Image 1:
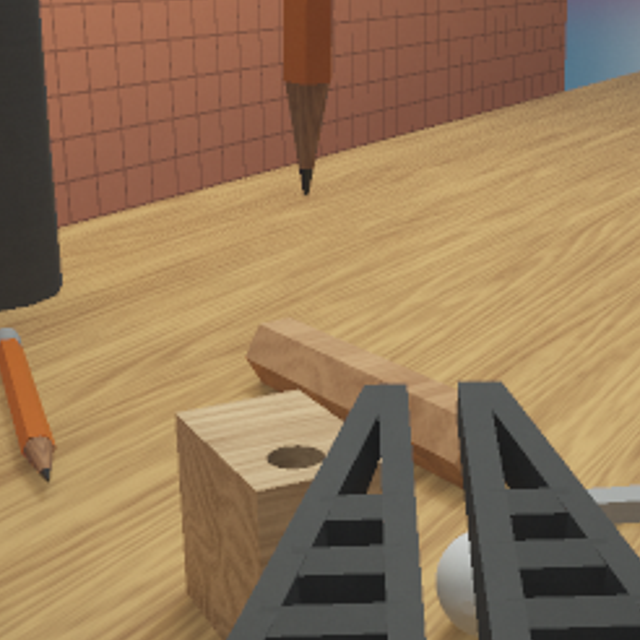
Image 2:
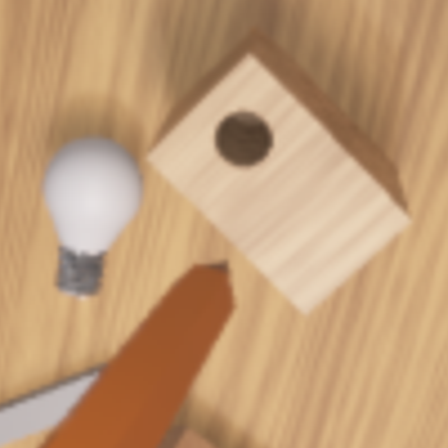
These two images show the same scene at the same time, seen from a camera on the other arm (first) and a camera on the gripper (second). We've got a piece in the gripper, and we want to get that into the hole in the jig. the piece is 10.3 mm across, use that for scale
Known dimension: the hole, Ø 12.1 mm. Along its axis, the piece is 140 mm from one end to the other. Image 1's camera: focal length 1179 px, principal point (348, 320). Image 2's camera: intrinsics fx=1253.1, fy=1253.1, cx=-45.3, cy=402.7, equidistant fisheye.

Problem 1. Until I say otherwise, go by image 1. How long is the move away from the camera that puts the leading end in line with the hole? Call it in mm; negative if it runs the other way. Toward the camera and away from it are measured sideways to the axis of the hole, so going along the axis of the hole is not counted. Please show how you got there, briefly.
Image 1: leading end at (305, 195), hole at (295, 457)
Image 2: leading end at (225, 263), hole at (243, 139)
Let g be the gap along the axis, d the offset away from image 1's camera, and s the offset to the right in image 1
s ≈ 3.7 mm
In image 1 it looks 51.5 mm out along the axis: 0.92 g + 0.4 d = 51.5
In image 2 it looks 20.7 mm out along the axis: 0.23 g + 0.83 d + 0.5 s = 20.7
Solving: g = 52.4 mm, d = 8.2 mm
Answer: -8.2
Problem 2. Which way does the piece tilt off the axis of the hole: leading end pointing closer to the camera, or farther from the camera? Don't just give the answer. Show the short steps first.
If it were straight, the piece would be seen about 79° from end-on
It's seen about 71° from end-on
Its rear end leans 79 - 71 = 8° closer to the camera, so its leading end points farther from the camera
Answer: Farther
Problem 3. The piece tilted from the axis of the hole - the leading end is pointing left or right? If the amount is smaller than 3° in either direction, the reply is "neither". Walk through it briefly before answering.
Leading end at (305, 195)
30 mm back along its center line: (308, 43)
If it were straight, that would be at (301, 41)
The difference has a component of 6.1 px right
At about 5.27 px/mm, that's 6.1 / 5.27 = 1.2 mm
Its rear end leans asin(1.2 / 30) = 2° that way, so its leading end points left
Answer: neither
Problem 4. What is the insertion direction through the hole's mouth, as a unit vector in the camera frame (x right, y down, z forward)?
[0.02, 0.96, 0.29]
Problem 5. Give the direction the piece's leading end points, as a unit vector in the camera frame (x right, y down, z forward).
[-0.03, 0.91, 0.41]
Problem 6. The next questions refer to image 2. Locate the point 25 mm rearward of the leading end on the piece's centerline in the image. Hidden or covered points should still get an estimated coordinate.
(201, 298)
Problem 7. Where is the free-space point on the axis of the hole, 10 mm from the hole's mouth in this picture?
(241, 150)
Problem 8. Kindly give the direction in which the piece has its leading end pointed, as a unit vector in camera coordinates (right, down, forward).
[0.34, -0.31, 0.89]
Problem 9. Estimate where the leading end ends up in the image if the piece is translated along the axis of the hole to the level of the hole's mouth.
(240, 181)
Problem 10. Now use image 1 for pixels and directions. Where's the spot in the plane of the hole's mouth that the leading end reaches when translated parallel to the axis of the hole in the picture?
(313, 441)
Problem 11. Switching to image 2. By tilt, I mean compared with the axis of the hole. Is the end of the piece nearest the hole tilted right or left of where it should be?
right
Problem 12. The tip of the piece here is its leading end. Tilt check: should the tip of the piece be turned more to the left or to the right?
left
